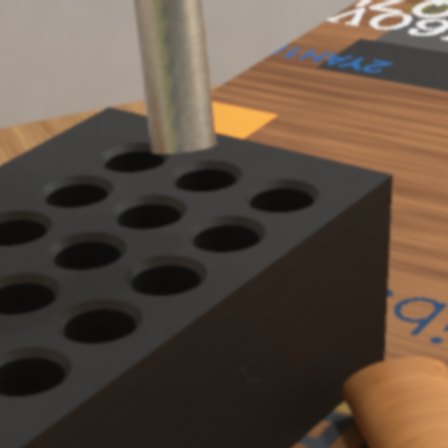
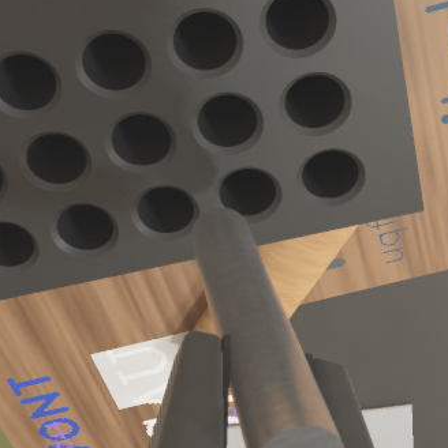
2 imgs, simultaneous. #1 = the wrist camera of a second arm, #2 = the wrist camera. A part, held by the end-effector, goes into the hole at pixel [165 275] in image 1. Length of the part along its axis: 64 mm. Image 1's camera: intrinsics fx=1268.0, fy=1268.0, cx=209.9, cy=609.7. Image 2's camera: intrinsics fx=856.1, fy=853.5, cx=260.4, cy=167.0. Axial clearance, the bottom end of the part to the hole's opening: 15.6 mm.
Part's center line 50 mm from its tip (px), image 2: (275, 393)
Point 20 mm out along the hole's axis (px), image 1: (154, 151)
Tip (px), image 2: (219, 234)
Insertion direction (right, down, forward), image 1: [0.06, 0.73, 0.68]
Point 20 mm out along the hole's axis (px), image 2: (161, 279)
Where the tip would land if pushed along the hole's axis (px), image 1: (190, 240)
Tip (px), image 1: (184, 147)

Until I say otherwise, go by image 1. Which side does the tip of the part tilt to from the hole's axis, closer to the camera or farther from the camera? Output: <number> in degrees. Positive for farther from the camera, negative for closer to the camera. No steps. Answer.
-15

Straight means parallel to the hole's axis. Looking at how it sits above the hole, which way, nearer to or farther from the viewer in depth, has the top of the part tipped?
Away from the viewer
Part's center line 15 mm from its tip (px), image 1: (172, 43)

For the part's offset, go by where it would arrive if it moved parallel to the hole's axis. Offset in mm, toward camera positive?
-11.3 mm
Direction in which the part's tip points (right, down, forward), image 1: [0.11, 0.88, 0.46]

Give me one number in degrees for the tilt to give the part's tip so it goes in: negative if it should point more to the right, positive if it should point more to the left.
+2°

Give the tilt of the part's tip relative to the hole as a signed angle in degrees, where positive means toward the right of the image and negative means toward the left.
+2°
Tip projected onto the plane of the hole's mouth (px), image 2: (218, 185)
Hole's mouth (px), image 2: (165, 213)
